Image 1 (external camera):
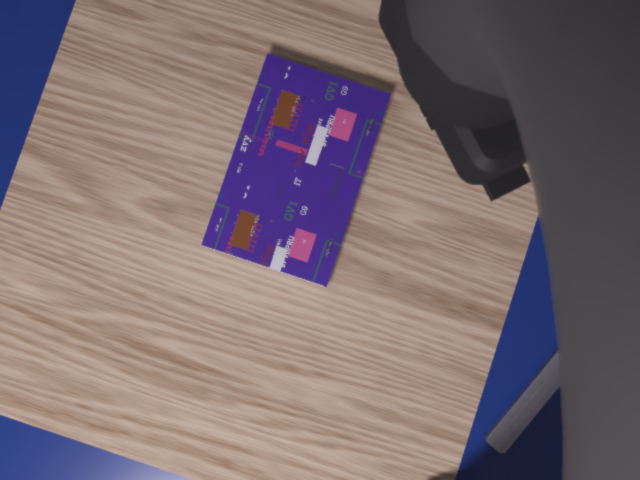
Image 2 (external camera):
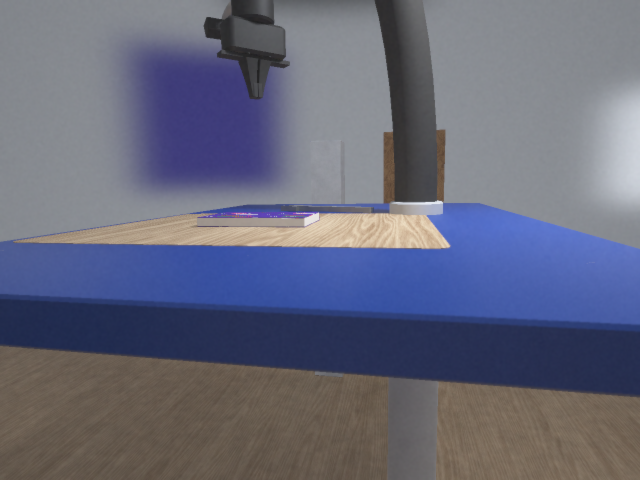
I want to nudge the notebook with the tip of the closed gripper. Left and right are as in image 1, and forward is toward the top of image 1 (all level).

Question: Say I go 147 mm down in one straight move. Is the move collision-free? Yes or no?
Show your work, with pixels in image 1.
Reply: Path of the gripper's tip: (438, 111) to (410, 159)
Height above the table: 184 mm to 36 mm
Nothing is in the way.
Answer: Yes
